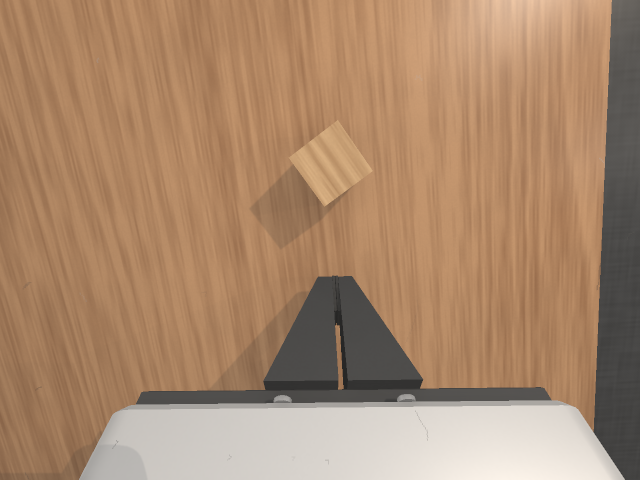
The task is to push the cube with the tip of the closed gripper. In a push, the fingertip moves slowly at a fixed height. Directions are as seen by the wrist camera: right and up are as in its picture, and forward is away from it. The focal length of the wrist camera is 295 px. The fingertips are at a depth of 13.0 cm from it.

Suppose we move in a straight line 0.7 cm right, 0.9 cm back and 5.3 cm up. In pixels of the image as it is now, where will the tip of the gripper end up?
[353, 156]

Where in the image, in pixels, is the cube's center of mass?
[329, 166]

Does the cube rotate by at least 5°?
Yes

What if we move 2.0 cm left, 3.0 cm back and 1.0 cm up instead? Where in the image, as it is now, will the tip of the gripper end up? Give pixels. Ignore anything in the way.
[281, 266]

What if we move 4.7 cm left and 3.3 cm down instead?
[228, 357]

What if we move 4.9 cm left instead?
[222, 282]

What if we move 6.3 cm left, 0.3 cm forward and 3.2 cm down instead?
[194, 353]
